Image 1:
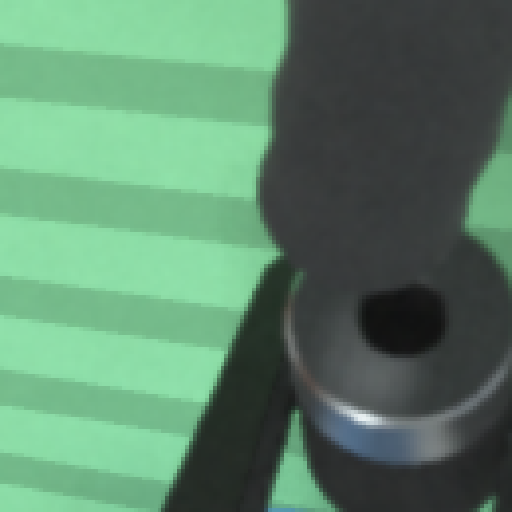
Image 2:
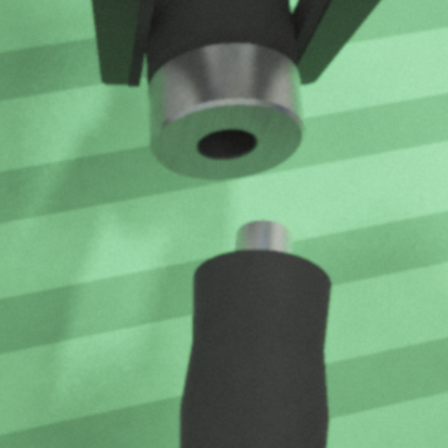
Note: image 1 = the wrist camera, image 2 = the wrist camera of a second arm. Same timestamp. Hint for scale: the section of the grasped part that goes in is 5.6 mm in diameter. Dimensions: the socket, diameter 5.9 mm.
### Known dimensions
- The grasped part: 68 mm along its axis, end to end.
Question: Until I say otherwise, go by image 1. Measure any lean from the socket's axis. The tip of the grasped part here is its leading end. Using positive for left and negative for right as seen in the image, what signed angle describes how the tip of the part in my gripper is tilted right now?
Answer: 7°
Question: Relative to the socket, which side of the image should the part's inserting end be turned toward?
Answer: Right
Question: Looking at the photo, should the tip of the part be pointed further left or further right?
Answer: It should be pointed further right.
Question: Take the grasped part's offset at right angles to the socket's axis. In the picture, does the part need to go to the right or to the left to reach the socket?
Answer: It needs to go to the right.
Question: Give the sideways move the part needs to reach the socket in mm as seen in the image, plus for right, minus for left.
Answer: +3 mm
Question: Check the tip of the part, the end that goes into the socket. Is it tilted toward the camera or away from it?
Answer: Away from it
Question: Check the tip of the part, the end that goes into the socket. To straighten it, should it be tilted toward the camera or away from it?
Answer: Toward the camera
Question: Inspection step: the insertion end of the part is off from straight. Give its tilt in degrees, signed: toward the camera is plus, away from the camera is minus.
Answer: -8°
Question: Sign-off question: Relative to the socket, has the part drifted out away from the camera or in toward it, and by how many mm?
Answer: Out away from the camera, 3 mm
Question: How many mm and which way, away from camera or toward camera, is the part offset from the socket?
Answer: 3 mm away from the camera.
